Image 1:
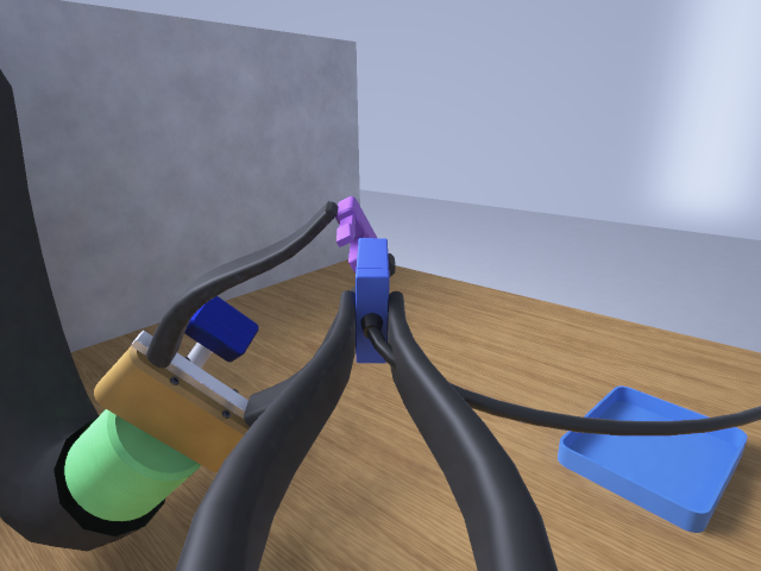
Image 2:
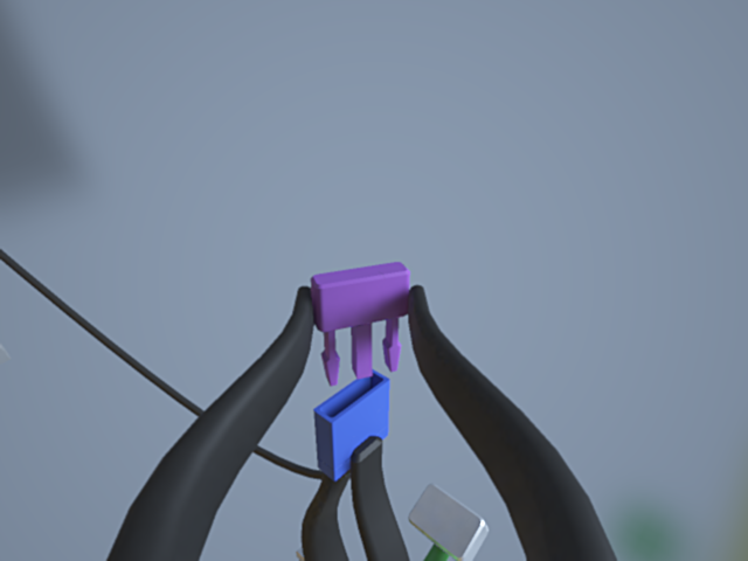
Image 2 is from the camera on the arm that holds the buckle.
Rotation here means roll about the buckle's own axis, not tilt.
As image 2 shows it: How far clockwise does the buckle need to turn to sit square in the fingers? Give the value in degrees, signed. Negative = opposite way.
+19
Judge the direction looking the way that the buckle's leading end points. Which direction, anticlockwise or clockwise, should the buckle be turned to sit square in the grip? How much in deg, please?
19° clockwise
